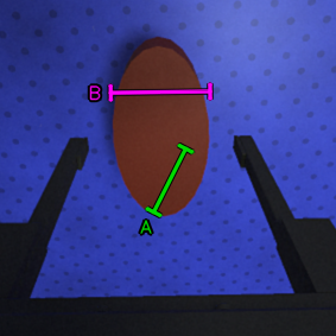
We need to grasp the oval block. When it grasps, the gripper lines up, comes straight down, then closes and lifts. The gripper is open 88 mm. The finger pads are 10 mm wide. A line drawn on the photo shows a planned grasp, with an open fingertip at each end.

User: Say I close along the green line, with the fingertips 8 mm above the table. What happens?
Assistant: A finger hits the oval block on the way in.
